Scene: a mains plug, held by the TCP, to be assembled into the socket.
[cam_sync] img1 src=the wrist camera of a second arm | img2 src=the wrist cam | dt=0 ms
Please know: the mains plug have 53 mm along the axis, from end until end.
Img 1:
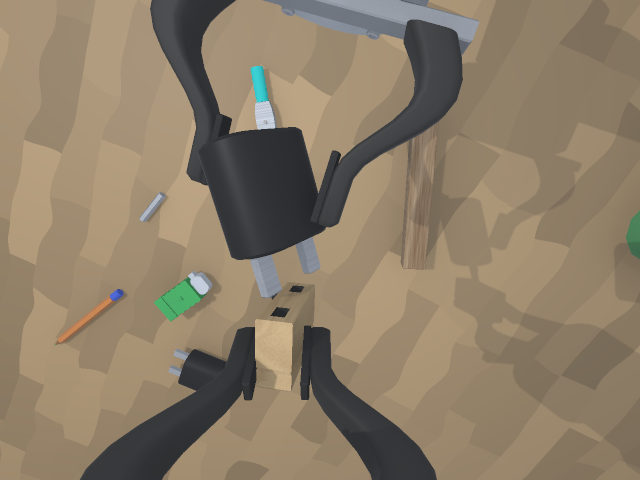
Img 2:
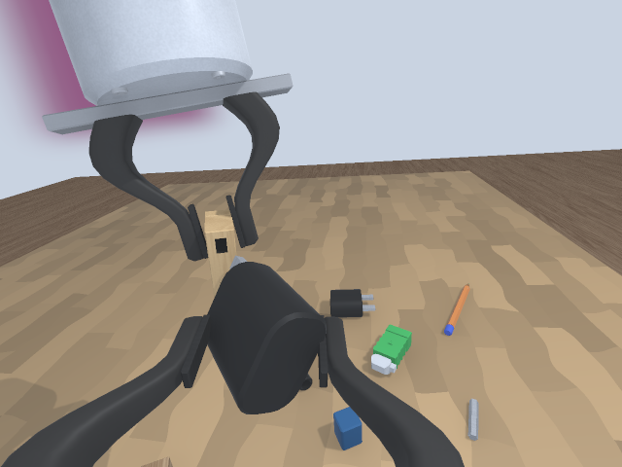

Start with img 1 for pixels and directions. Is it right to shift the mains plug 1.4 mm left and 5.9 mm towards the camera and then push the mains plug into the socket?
Not yet. Tilt the mains plug's rear end 17° right and 3° towards the camera, pivoting on its leading end. Twist it 30° counterclockwise, as seen from its rear end. Then make that move, and push it straight in.

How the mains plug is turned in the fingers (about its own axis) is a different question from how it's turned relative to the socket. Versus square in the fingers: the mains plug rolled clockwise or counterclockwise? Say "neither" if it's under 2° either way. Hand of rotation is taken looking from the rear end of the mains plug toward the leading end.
clockwise

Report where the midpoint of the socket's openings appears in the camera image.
[289, 299]

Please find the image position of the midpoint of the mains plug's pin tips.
[293, 282]

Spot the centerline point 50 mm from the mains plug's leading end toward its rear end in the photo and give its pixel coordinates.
[254, 147]

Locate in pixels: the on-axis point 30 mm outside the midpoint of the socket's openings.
[291, 215]

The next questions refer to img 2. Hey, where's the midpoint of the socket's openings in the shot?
[224, 267]

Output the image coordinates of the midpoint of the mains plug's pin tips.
[226, 284]

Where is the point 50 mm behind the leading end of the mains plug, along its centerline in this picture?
[280, 359]

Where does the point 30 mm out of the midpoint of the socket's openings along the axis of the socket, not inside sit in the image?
[227, 311]

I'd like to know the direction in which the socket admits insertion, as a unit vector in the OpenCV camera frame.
[-0.28, -0.42, 0.86]

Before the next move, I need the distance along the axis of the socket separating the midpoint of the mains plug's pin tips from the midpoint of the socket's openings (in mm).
4.4 mm

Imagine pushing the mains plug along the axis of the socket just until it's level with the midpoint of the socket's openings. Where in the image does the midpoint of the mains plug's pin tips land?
[225, 279]

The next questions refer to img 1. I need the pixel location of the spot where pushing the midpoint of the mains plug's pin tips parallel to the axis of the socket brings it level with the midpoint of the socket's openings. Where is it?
[293, 293]
